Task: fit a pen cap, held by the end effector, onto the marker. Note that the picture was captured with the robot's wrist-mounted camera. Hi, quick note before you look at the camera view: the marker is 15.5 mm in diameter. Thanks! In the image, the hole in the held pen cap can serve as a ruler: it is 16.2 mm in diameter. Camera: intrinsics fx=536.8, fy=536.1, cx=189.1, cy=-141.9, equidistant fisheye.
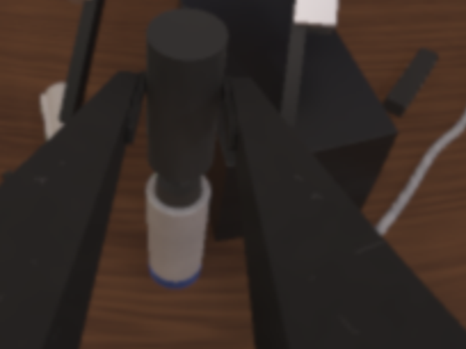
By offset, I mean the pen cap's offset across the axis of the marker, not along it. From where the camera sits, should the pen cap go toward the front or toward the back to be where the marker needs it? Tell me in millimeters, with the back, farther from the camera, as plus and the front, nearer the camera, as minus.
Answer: +4 mm

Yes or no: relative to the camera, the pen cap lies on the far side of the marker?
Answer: No

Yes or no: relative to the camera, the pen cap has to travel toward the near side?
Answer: No
